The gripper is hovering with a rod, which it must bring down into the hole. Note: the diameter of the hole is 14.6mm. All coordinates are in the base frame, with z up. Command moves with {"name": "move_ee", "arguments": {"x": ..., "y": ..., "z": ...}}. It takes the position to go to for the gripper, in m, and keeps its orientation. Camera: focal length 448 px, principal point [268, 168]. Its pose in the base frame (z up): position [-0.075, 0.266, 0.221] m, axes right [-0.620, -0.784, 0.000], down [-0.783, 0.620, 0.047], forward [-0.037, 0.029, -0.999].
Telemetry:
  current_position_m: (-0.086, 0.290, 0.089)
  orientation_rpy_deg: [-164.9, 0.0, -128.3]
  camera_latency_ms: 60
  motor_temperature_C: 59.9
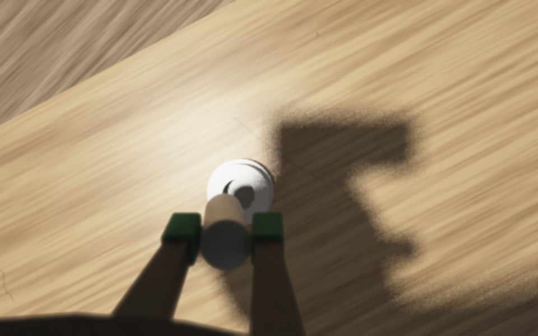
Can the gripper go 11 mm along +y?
{"name": "move_ee", "arguments": {"x": -0.086, "y": 0.301, "z": 0.089}}

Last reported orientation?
[-164.9, 0.0, -128.3]

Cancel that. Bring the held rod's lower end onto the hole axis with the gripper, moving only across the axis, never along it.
{"name": "move_ee", "arguments": {"x": -0.086, "y": 0.286, "z": 0.089}}
